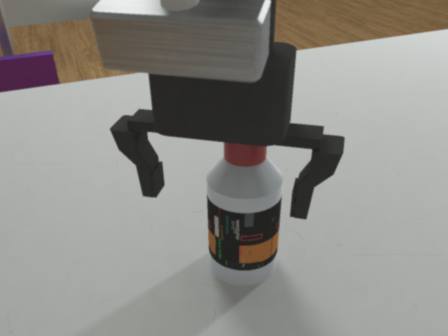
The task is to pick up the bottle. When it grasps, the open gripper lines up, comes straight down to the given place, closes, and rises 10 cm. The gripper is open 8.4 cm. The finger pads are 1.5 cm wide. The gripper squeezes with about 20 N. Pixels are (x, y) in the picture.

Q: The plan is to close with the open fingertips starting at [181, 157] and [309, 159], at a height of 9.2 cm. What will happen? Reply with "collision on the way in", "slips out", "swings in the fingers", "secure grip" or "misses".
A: secure grip
